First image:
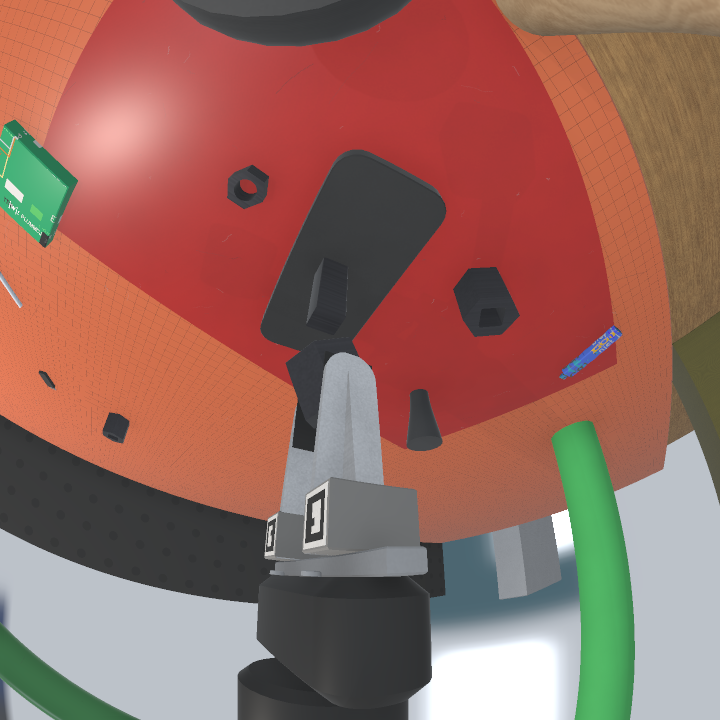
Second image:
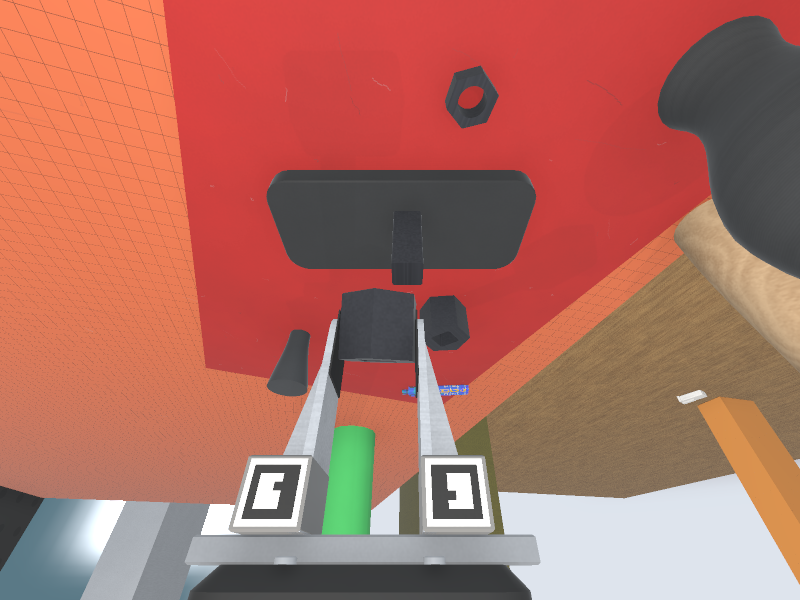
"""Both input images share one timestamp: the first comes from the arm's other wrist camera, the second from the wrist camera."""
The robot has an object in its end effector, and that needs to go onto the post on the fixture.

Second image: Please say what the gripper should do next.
Tilt the object's back end 27° towards the camera, pivoting on its leading end. Turn it 4° clockwise, as seen from its back end. Shift the object 0.0102 m right and 0.0036 m towards the camera. Then guide it straight on.
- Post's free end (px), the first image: (325, 321)
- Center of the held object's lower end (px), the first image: (320, 357)
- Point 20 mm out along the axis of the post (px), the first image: (321, 359)
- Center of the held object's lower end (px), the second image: (381, 298)
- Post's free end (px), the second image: (407, 274)
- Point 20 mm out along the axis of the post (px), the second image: (407, 313)
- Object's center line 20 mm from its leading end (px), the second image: (378, 349)
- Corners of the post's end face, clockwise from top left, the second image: (391, 262), (423, 262), (422, 284), (392, 284)
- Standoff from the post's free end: 0.0102 m
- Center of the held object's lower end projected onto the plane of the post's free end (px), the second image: (382, 279)
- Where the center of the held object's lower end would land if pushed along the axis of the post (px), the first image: (322, 338)
